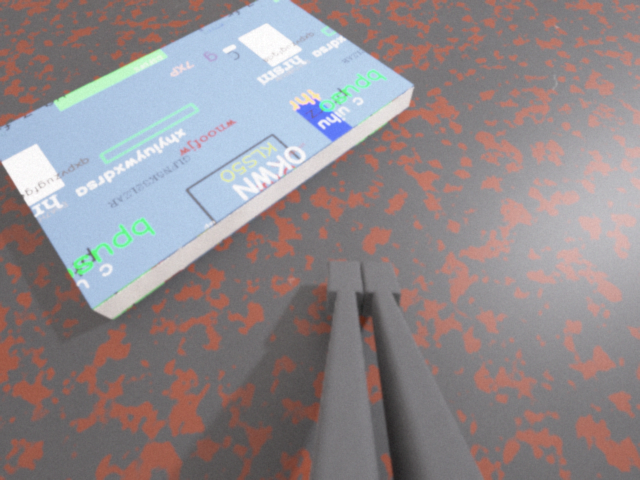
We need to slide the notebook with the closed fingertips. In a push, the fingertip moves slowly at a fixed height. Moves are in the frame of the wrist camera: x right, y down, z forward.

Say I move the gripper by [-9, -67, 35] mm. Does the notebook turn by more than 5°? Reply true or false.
true

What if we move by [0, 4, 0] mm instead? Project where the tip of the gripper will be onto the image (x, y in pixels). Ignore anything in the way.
[359, 285]

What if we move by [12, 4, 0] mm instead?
[398, 286]
